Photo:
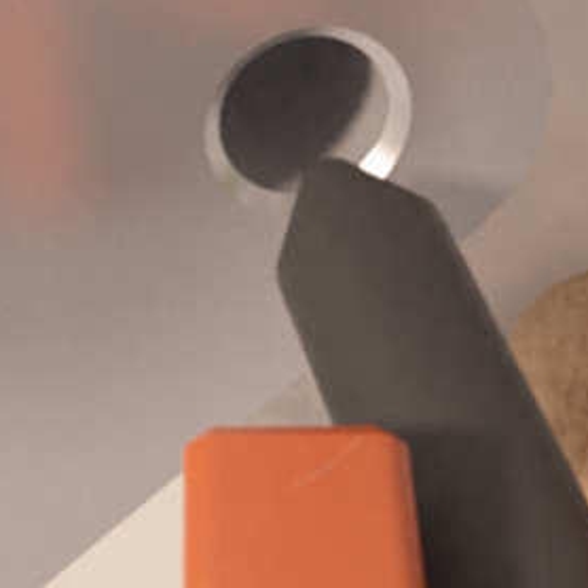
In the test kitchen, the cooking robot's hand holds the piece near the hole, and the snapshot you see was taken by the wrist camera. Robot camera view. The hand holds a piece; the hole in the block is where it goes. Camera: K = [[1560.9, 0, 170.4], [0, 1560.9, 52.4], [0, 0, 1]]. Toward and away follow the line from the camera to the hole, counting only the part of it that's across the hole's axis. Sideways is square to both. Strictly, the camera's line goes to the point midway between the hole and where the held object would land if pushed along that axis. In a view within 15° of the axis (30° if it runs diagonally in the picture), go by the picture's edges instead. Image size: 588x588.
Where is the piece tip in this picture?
(326, 176)
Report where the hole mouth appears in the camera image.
(309, 124)
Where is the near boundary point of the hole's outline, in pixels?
(269, 57)
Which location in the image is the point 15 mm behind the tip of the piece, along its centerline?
(423, 391)
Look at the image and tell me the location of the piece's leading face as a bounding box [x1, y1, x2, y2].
[300, 157, 352, 196]
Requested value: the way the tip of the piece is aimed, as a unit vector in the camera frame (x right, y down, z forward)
[-0.25, -0.65, 0.72]
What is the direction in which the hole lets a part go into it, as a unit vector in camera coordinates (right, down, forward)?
[-0.20, -0.41, 0.89]
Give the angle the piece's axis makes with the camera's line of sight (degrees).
50.7
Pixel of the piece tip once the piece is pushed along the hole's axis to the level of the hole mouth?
(312, 153)
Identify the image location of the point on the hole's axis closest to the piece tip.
(323, 146)
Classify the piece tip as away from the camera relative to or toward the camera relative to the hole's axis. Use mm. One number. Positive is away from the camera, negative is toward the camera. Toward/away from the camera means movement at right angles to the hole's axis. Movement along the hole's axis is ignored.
2
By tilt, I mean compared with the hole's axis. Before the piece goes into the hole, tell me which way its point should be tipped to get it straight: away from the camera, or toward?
Away
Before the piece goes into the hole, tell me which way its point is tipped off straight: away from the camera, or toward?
Toward
